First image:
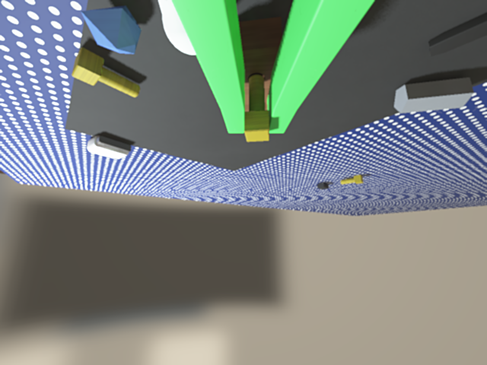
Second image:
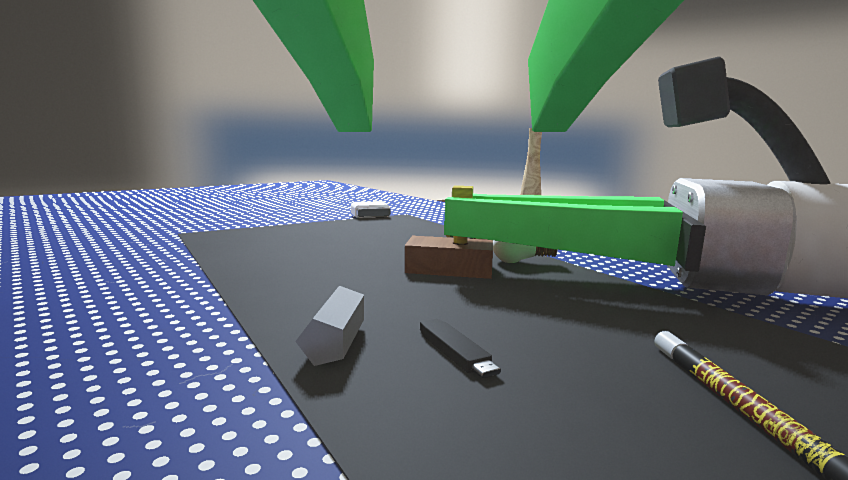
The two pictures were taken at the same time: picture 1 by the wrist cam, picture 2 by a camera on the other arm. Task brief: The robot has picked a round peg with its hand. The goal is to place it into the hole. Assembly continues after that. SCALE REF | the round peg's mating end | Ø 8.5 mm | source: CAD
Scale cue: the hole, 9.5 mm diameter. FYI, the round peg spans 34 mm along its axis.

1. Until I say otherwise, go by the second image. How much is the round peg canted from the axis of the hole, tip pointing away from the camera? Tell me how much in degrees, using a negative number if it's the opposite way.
0
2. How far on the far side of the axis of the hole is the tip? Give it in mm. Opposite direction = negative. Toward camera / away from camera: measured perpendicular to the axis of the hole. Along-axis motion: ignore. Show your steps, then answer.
The second image: tip at (460, 243), hole at (460, 243)
The first image: tip at (256, 79), hole at (256, 79)
Let g be the gap along the axis, d the offset away from the second image's camera, and s the offset to the right in the second image
s ≈ 0.0 mm
In the second image it looks 0.1 mm out along the axis: 0.97 g + 0.23 d = 0.1
In the first image it looks 0.0 mm across the axis (right is positive): -0.99 d - 0.11 s = 0.0
Solving: g = 0.1 mm, d = 0.0 mm
Final answer: 0.0
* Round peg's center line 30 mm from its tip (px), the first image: (257, 129)
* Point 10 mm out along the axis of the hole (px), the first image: (256, 94)
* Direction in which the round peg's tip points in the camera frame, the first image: [0.00, -0.97, 0.25]
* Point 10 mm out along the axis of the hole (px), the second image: (461, 227)
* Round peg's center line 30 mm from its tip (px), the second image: (462, 193)
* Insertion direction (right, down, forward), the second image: [-0.03, 0.97, 0.22]
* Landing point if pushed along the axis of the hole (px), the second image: (460, 243)
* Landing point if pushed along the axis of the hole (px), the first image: (256, 79)
